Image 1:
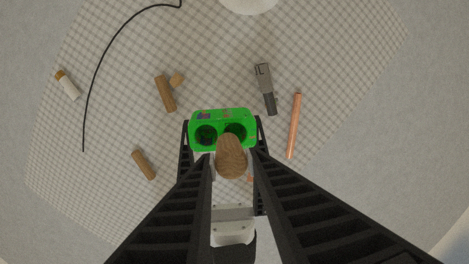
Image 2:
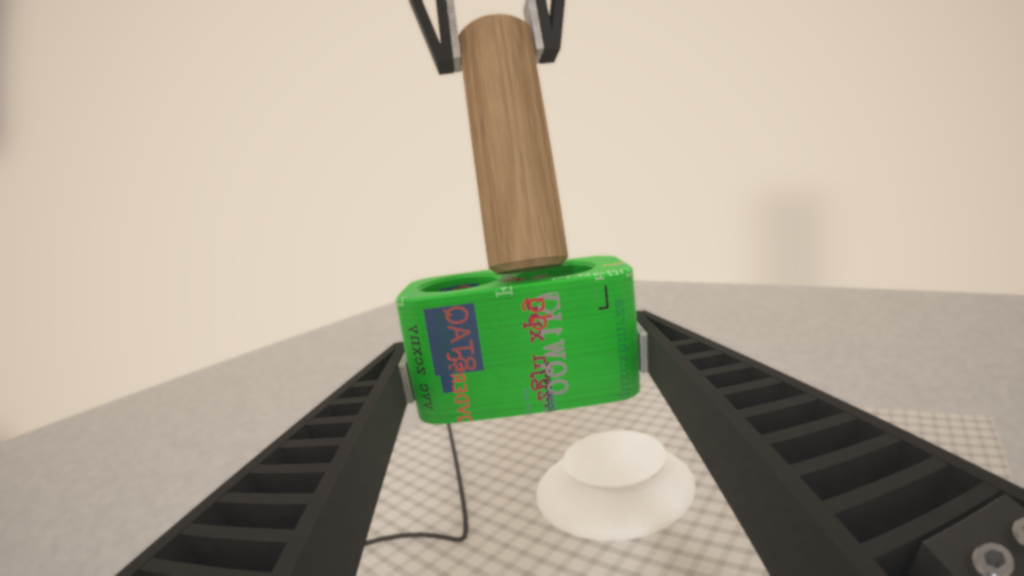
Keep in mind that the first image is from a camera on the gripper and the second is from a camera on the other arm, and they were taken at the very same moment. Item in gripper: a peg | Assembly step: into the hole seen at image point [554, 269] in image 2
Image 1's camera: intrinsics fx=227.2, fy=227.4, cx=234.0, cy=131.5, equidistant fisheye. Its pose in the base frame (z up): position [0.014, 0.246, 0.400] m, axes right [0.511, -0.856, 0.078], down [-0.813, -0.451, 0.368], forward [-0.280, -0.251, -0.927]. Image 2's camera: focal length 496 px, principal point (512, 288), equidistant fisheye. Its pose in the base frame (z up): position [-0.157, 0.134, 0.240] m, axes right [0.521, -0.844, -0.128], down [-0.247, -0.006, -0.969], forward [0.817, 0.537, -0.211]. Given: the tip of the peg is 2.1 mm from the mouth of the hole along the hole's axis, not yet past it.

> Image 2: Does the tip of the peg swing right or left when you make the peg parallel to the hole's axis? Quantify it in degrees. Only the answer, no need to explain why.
left, 1°
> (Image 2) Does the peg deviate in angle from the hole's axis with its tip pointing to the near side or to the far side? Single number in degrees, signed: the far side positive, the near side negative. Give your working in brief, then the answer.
If it were straight, the peg would be seen about 80° from end-on
It's seen about 94° from end-on
Its tail end leans 94 - 80 = 14° to the far side, so its tip points to the near side
=> -14
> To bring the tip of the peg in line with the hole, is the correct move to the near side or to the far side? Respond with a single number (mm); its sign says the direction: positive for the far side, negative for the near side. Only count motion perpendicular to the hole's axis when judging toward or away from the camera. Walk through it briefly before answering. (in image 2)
Image 2: tip at (529, 269), hole at (554, 269)
Image 1: tip at (228, 143), hole at (235, 134)
Let g be the gap along the axis, d the offset away from image 2's camera, and s the offset to the right in image 2
s ≈ -6.3 mm
In image 2 it looks 0.7 mm out along the axis: 0.98 g + 0.17 d = 0.7
In image 1 it looks 6.6 mm out along the axis: 0.37 g - 0.9 d + 0.21 s = 6.6
Solving: g = 2.1 mm, d = -7.9 mm
=> +7.9
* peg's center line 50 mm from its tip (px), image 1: (230, 157)
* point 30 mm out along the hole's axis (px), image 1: (238, 148)
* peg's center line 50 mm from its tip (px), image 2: (502, 85)
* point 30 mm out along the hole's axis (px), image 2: (540, 155)
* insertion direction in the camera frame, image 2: [0.13, 0.97, 0.20]
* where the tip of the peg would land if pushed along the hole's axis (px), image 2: (530, 277)
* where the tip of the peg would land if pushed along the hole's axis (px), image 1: (227, 142)
